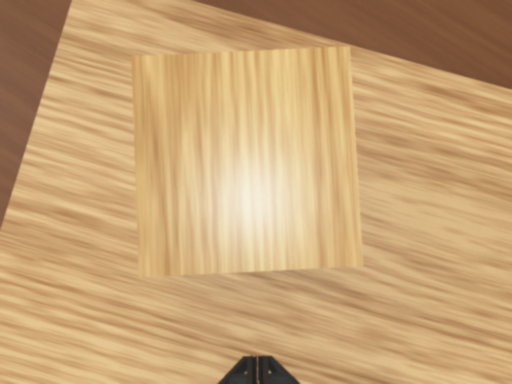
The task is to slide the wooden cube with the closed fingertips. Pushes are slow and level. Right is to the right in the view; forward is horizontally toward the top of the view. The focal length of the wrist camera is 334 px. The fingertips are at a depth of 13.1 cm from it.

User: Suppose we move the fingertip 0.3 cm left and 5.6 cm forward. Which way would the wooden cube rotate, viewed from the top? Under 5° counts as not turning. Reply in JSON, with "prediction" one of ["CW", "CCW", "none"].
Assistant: {"prediction": "none"}
